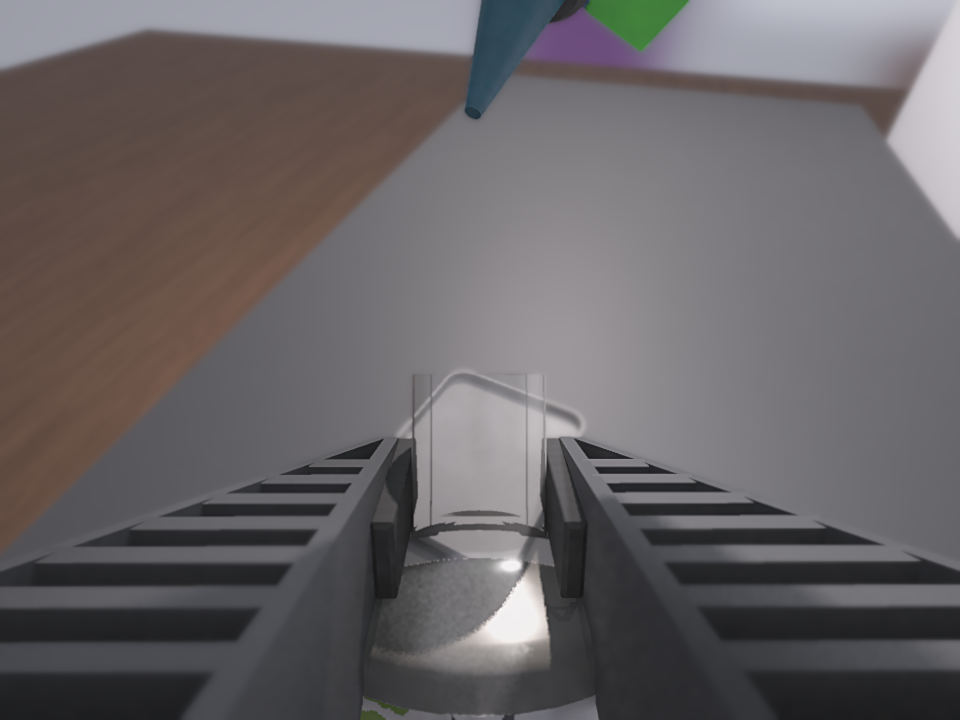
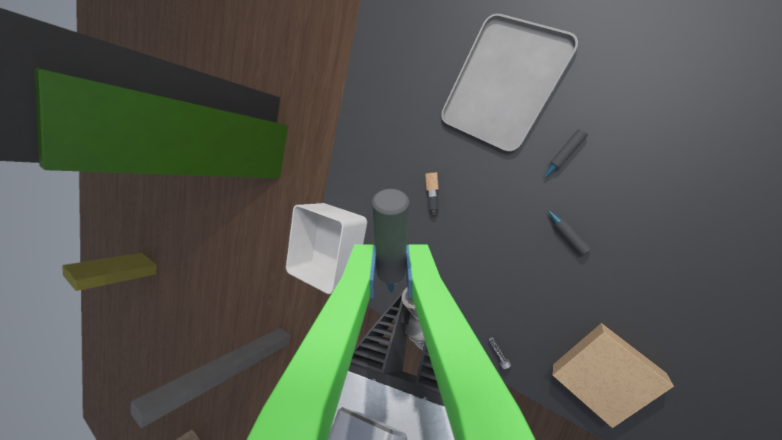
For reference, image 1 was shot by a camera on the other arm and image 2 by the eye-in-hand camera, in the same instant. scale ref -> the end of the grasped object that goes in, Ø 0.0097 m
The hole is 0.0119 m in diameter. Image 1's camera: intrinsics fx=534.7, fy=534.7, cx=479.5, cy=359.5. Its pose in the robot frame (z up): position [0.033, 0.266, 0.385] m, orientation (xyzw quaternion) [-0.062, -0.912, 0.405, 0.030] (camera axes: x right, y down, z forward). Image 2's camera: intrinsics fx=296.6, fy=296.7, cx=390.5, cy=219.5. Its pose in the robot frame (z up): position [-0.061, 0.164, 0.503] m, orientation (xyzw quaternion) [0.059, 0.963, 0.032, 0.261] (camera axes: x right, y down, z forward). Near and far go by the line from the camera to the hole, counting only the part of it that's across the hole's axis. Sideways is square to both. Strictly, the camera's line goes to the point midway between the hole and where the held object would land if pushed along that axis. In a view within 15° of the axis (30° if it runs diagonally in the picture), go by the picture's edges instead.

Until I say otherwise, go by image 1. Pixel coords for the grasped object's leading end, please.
[472, 113]
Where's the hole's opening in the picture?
[478, 374]
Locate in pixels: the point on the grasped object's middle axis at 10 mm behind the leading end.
[503, 35]
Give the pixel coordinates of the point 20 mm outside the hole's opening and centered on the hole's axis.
[478, 213]
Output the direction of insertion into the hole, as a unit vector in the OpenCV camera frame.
[0.00, 1.00, -0.03]
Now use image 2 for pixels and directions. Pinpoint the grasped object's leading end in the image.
[391, 291]
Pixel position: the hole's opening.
[413, 295]
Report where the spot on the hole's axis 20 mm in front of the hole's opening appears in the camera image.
[402, 280]
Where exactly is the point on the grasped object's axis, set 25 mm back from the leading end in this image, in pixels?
[391, 264]
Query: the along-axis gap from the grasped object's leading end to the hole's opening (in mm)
27.2
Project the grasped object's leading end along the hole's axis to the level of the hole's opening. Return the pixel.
[407, 311]
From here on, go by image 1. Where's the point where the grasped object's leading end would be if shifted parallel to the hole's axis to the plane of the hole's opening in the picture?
[472, 373]
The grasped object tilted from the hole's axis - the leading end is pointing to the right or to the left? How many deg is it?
20° left
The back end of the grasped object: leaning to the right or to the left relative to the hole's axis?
right
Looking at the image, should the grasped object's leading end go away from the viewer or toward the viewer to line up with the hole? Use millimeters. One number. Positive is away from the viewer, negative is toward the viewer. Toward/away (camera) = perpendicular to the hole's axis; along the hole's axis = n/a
10.6
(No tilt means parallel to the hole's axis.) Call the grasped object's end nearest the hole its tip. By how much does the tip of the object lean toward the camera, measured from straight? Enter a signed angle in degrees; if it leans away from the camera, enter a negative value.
9°
